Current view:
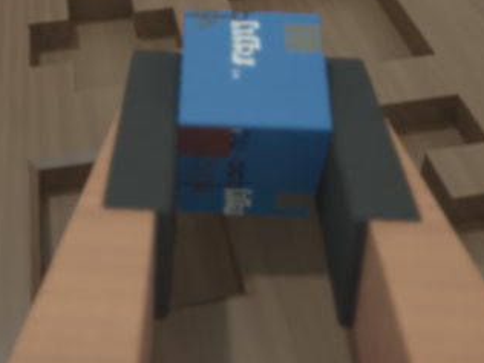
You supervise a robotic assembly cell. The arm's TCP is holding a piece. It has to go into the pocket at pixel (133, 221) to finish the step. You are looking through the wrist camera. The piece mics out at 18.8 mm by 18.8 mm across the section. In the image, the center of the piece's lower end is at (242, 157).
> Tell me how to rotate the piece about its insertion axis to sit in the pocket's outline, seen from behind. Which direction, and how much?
Counterclockwise, 12.7 degrees
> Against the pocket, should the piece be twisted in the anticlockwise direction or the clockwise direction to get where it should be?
anticlockwise
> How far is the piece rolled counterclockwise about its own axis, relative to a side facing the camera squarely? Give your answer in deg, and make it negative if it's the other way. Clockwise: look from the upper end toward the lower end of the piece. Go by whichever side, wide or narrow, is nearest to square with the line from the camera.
+6.6
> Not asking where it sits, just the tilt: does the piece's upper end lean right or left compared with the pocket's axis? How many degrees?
right, 0.9°
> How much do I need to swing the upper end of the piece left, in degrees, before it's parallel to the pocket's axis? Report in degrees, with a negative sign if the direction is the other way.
+0.9
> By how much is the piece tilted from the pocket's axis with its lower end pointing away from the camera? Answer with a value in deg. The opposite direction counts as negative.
+11.9
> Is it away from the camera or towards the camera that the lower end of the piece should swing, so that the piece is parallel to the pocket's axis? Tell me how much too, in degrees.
towards, 11.9°
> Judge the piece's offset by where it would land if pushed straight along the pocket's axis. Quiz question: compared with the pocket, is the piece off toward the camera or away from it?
Away from it
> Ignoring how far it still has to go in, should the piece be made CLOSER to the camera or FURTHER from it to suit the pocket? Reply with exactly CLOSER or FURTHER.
CLOSER
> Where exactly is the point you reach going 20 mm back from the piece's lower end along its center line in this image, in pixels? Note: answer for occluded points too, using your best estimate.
(252, 78)
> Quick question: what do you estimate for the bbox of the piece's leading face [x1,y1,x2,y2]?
[177, 103, 308, 217]
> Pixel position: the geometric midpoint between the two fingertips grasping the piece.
(245, 99)
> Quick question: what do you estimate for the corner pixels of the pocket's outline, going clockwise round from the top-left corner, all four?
(36, 164), (206, 140), (247, 288), (41, 323)
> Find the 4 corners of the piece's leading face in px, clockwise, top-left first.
(183, 103), (300, 107), (308, 217), (177, 212)
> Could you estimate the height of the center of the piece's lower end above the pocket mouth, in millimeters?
2.2 mm
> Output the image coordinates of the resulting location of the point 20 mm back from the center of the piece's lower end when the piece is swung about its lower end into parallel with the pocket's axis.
(247, 56)
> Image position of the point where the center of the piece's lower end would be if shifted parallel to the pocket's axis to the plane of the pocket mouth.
(242, 167)
